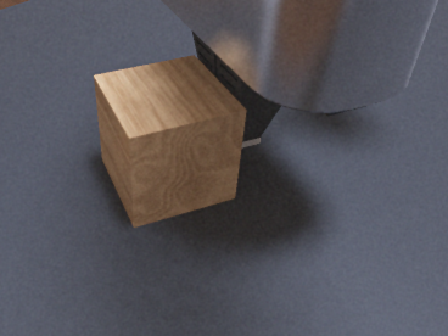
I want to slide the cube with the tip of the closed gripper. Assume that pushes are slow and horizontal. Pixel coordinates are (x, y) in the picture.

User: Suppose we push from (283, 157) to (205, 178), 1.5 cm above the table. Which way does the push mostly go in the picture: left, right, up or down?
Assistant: left

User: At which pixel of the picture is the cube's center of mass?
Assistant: (165, 137)

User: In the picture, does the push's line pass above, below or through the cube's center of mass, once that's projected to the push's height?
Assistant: Below it

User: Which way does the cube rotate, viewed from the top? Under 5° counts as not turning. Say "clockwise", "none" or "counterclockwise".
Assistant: clockwise
